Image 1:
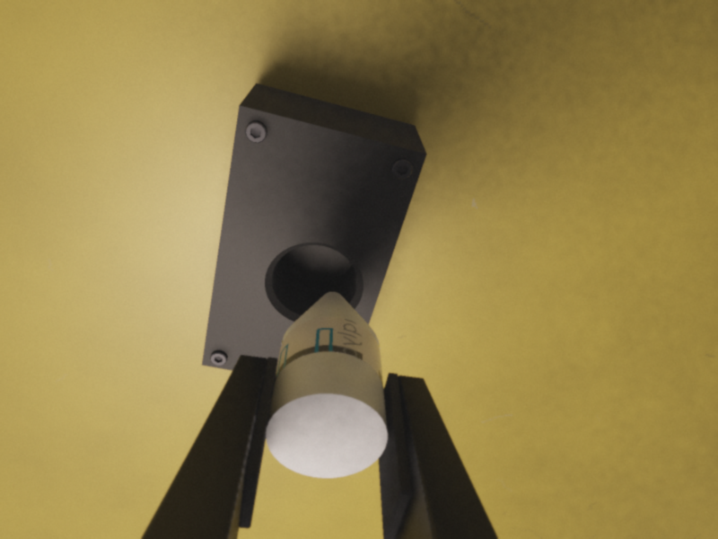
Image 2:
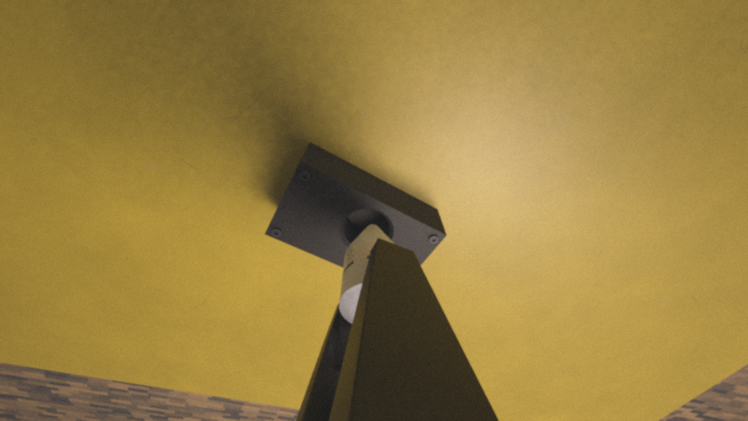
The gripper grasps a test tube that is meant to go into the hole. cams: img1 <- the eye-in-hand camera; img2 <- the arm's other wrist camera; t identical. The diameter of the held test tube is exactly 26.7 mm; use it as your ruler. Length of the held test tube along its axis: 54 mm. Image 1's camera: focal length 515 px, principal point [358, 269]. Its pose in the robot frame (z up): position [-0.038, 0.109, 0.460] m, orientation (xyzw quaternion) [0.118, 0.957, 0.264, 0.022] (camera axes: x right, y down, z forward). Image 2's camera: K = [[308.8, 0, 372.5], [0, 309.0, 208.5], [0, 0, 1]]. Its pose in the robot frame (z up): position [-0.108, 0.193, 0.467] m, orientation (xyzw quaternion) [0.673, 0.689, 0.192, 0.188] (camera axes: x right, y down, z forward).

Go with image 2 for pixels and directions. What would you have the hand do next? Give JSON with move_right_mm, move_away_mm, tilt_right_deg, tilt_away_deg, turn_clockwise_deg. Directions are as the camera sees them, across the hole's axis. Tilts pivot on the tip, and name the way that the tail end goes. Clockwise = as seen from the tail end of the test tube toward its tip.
{"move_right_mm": -3.5, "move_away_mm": 5.2, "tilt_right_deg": 0, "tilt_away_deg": 0, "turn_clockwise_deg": 0}
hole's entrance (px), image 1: [314, 286]
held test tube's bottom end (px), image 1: [332, 300]
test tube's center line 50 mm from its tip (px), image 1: [327, 425]
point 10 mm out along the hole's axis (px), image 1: [312, 304]
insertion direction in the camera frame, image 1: [-0.02, -0.51, 0.86]
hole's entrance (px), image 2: [366, 231]
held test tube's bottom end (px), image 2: [372, 229]
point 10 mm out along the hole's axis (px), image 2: [366, 242]
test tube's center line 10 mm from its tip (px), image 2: [372, 240]
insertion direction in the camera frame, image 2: [0.00, -0.52, 0.86]
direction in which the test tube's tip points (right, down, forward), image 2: [0.00, -0.52, 0.86]
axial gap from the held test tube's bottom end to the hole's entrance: 5.2 mm
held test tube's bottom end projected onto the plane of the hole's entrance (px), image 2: [372, 224]
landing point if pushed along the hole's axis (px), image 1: [333, 291]
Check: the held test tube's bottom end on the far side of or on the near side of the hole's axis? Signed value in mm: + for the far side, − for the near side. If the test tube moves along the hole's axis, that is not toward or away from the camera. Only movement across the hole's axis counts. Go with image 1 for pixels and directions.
1.6
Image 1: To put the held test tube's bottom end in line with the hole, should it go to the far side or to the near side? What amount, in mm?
near side, 1.6 mm
